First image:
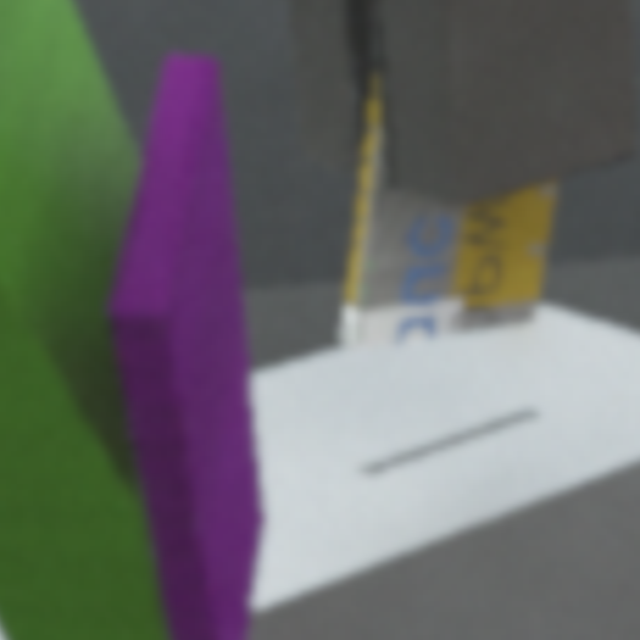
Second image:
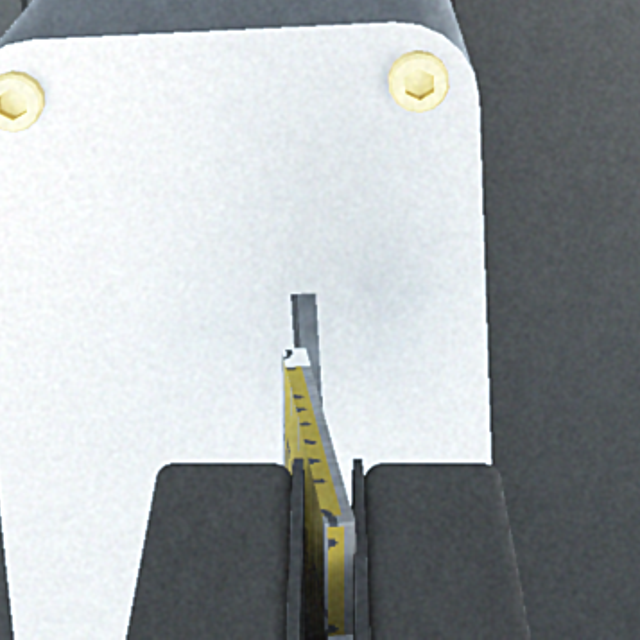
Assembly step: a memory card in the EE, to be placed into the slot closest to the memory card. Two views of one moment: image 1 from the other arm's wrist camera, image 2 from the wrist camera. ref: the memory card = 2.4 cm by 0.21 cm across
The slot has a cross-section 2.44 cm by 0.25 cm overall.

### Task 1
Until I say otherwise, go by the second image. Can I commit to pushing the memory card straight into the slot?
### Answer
No. Tilt the memory card's back end 7° left and 6° away from the camera, pivoting on its leading end. Roll it 3° counterclockwise, as seen from its back end. Move the memory card 1 mm right. Then guide it straight in.
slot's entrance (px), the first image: (451,441)
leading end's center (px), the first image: (441,333)
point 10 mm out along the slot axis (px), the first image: (449,351)
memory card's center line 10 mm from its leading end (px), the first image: (454,242)
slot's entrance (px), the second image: (310,410)
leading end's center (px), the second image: (294,478)
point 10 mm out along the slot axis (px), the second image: (308,467)
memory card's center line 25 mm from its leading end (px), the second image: (328,635)
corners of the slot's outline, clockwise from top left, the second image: (290,294), (316,292), (329,522), (304,524)
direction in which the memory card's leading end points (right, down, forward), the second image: [-0.12, -0.10, 0.99]
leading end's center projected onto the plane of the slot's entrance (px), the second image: (297,411)
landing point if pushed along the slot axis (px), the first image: (443,438)
